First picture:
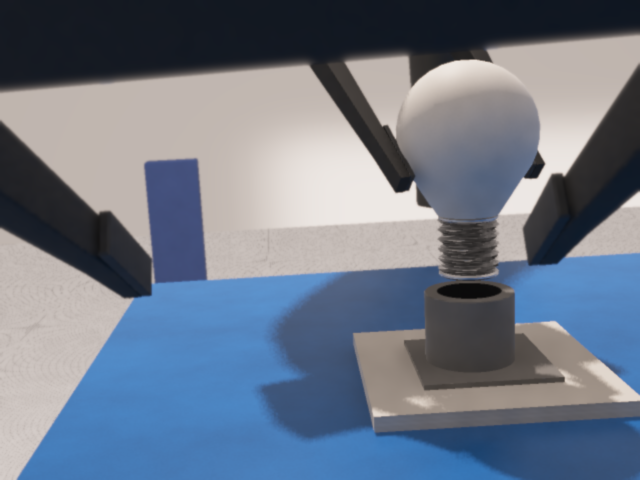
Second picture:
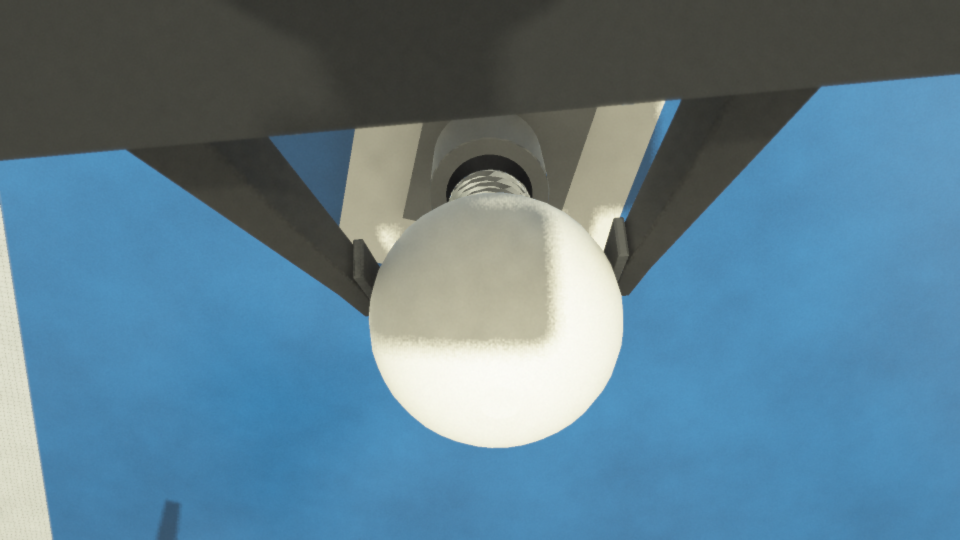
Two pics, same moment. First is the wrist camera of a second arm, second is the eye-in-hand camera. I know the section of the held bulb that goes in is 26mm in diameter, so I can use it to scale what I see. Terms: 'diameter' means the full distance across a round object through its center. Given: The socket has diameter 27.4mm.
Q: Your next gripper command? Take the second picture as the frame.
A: It's lined up and straight, so push it straight in.
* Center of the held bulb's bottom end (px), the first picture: (468, 274)
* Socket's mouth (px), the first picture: (469, 290)
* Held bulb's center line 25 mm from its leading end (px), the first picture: (467, 216)
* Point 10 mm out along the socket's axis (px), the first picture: (468, 267)
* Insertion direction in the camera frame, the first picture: [0.05, 0.98, 0.19]
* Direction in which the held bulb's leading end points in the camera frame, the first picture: [0.05, 0.98, 0.19]
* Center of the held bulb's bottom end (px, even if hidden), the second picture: (489, 206)
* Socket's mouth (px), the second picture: (489, 195)
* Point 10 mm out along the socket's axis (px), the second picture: (490, 209)
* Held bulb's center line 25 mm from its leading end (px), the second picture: (491, 246)
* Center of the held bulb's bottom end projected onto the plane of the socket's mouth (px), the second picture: (488, 196)
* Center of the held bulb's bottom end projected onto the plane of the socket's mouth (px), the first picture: (468, 290)
